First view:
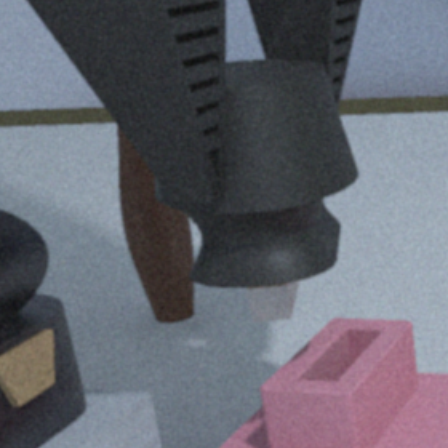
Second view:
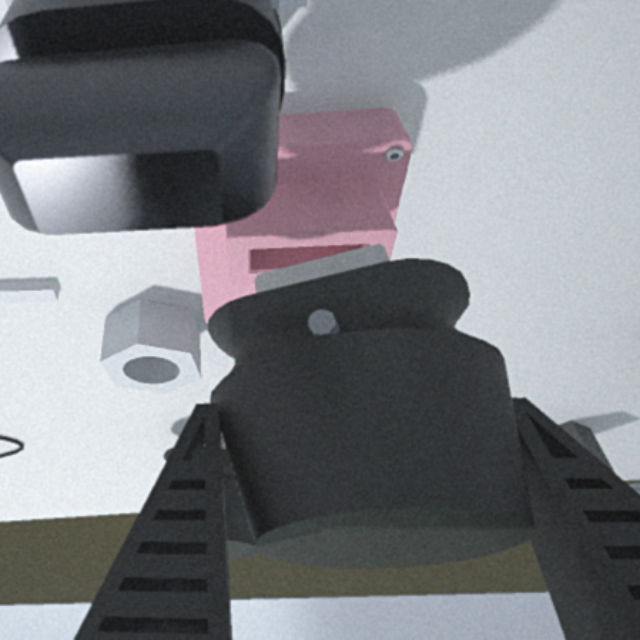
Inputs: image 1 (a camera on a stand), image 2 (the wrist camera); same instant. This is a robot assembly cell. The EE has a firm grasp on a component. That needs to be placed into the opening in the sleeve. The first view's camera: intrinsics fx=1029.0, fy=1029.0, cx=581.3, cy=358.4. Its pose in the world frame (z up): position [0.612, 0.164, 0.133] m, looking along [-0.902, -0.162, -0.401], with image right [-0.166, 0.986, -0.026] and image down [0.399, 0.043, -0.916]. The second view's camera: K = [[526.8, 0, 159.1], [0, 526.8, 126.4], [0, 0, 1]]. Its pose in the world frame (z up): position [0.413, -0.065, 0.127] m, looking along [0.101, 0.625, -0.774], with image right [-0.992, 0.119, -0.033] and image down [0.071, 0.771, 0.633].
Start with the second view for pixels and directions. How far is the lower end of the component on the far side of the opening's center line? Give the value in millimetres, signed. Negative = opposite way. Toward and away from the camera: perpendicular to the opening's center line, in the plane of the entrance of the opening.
-14.2

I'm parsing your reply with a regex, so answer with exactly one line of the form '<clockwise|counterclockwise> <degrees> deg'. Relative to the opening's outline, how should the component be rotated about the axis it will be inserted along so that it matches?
clockwise 20 deg

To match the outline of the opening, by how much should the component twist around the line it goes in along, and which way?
Clockwise, 20°.

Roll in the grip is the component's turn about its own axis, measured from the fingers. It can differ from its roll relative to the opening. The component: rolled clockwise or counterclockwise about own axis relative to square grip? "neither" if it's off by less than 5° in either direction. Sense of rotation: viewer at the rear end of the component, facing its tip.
counterclockwise

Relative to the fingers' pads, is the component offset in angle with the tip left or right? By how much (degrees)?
0°
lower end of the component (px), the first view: (278, 298)
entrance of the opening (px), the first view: (341, 351)
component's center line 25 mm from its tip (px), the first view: (262, 199)
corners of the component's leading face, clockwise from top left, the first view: (266, 280), (300, 277), (291, 318), (253, 322)
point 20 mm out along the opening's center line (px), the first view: (331, 276)
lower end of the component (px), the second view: (320, 269)
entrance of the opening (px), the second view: (308, 259)
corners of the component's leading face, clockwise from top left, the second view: (256, 274), (379, 243), (387, 263), (268, 292)
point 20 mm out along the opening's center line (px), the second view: (323, 323)
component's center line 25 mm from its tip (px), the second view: (345, 369)
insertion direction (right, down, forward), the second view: [0.03, -0.63, 0.77]
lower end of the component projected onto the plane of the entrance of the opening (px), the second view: (310, 226)
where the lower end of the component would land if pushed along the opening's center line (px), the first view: (286, 350)

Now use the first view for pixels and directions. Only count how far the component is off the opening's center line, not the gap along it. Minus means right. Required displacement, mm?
-13.2 mm
